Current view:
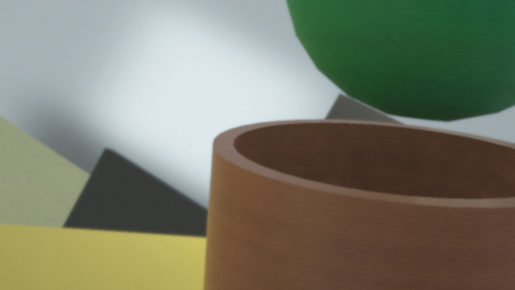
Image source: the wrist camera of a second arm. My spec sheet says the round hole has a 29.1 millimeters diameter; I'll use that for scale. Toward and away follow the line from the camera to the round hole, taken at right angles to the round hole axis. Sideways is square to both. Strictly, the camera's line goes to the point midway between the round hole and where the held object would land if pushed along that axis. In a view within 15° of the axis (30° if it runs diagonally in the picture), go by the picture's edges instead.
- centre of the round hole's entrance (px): (385, 152)
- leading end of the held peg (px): (417, 117)
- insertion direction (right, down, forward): [-0.03, 0.96, 0.28]
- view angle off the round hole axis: 78°
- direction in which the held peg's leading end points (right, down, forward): [-0.10, 0.98, 0.19]
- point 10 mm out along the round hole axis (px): (400, 46)
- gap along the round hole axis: 3 mm
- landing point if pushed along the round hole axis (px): (412, 153)
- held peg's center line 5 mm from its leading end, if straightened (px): (425, 64)
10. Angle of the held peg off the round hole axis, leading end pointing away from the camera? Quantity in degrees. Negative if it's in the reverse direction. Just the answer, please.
-6
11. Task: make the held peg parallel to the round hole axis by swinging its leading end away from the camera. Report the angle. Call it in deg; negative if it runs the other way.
6
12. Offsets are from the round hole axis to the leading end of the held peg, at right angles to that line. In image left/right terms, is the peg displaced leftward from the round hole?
No
